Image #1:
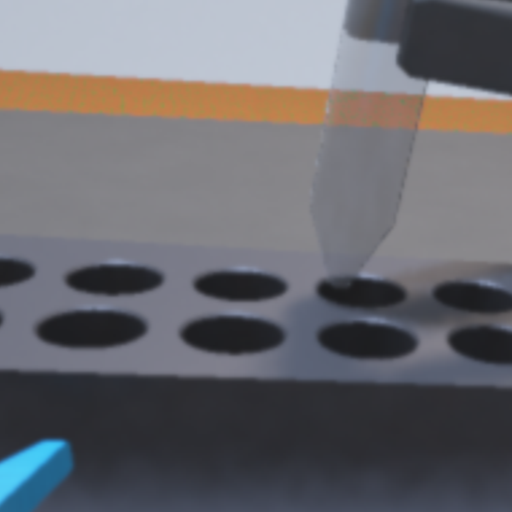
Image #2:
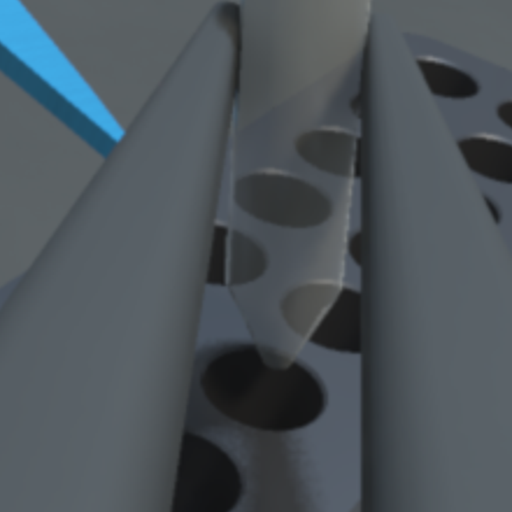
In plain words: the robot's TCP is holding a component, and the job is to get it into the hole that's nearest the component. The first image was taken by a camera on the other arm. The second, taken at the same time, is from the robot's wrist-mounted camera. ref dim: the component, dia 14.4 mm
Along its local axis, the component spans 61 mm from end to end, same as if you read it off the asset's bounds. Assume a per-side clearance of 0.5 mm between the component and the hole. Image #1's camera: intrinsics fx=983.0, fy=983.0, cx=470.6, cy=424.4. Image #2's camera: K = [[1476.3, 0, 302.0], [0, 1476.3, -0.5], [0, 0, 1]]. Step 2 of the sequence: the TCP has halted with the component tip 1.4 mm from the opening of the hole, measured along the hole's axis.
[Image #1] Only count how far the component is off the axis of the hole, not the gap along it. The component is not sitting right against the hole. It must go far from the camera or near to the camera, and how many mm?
Far from the camera, by 1.0 mm.

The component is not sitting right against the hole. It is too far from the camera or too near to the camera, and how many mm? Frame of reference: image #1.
Too near to the camera, by 1.0 mm.

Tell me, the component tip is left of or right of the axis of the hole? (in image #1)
left

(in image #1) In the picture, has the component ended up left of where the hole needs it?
Yes

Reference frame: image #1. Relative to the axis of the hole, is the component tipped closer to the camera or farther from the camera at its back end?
closer

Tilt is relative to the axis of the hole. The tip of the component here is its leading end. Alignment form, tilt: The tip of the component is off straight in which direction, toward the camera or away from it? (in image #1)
The tip is off straight by 5° away from the camera.

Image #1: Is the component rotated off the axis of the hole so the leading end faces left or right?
left

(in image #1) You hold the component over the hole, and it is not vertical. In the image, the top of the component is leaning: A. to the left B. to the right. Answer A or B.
B
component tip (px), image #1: (338, 282)
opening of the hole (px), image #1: (361, 289)
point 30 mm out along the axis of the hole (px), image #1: (372, 114)
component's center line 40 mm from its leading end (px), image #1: (387, 47)
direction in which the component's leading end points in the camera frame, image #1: [-0.25, 0.81, 0.52]
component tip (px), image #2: (277, 359)
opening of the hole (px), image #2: (264, 386)
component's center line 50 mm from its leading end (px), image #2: (304, 15)
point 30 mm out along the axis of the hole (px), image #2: (316, 183)
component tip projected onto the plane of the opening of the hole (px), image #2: (275, 368)
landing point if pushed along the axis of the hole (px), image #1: (337, 290)
